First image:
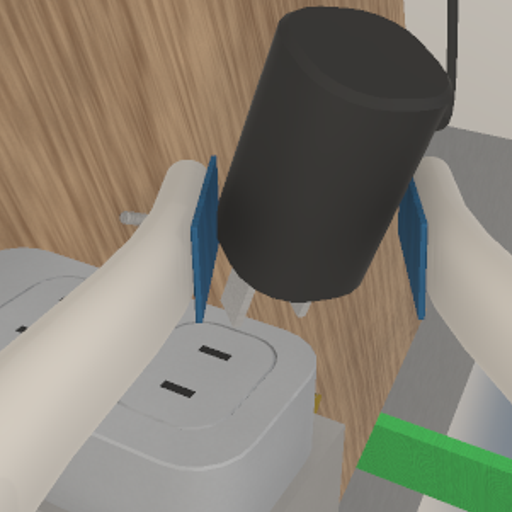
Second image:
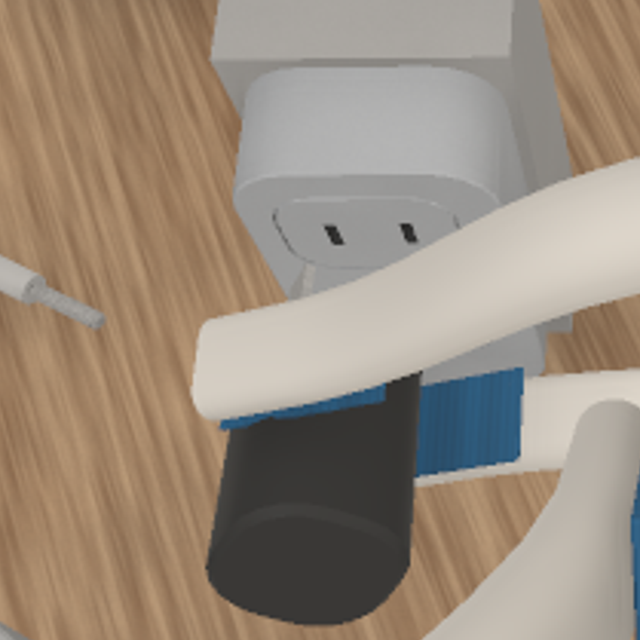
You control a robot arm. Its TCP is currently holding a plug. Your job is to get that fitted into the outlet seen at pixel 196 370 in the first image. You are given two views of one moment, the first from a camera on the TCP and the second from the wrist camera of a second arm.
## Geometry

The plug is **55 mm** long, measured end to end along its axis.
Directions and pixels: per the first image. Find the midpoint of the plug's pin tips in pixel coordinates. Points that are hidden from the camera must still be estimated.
(262,309)

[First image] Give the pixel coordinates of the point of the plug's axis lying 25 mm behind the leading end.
(304,206)

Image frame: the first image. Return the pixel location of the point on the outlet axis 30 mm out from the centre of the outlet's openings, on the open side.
(196,230)

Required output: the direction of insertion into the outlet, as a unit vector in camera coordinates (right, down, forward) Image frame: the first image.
[-0.05, 0.93, 0.37]

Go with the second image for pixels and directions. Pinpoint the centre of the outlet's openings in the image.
(371,234)

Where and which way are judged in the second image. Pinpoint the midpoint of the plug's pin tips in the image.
(341,290)

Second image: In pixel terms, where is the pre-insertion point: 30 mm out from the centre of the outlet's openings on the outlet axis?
(356,395)

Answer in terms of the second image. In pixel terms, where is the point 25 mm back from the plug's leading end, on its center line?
(327,407)

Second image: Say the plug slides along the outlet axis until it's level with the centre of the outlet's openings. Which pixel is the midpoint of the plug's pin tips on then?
(351,193)

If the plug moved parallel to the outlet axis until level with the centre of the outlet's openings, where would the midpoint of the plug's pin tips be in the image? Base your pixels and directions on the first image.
(259,392)

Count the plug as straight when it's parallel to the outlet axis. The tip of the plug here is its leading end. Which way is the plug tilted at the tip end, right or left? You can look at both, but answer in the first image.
Left

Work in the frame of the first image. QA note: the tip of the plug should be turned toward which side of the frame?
Right

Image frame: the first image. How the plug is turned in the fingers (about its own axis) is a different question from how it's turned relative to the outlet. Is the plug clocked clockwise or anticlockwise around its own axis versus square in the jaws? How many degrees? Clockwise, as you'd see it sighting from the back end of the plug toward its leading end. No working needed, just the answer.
25 degrees anticlockwise

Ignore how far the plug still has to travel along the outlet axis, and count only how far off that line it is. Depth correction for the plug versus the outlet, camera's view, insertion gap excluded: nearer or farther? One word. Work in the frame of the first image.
farther

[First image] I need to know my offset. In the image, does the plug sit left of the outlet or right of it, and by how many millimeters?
Right of it, 11.8 mm

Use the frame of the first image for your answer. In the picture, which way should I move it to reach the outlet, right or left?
left

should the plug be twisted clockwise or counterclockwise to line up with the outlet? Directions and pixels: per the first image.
counterclockwise

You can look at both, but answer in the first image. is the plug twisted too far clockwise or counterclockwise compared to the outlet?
clockwise

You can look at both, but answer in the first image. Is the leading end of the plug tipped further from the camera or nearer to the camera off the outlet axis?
Further

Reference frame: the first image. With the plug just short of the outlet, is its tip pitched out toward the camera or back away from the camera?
Back away from the camera

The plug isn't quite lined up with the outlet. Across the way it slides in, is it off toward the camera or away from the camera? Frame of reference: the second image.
toward

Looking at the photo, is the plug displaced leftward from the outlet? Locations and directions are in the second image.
Yes

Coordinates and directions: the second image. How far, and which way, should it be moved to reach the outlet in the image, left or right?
3.9 mm right
